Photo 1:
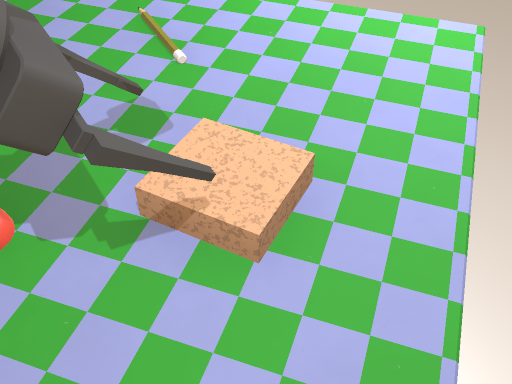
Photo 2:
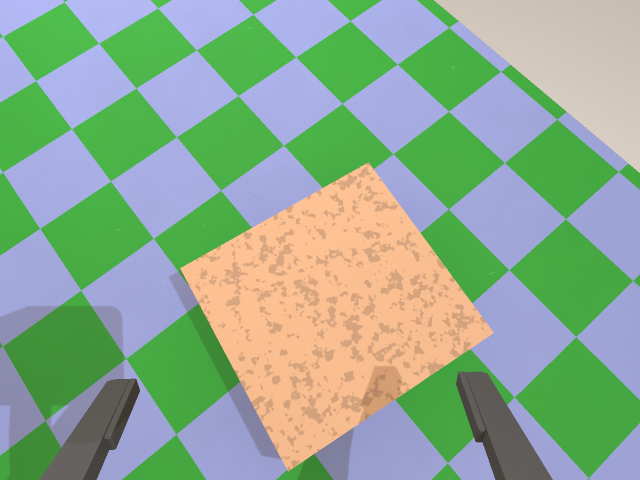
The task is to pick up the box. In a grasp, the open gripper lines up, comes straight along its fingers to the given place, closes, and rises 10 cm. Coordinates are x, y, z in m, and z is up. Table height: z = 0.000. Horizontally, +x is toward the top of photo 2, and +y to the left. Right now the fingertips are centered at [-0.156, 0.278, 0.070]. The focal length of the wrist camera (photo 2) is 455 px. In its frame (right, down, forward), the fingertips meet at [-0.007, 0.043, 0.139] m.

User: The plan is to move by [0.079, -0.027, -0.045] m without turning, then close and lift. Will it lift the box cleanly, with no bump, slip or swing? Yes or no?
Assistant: No
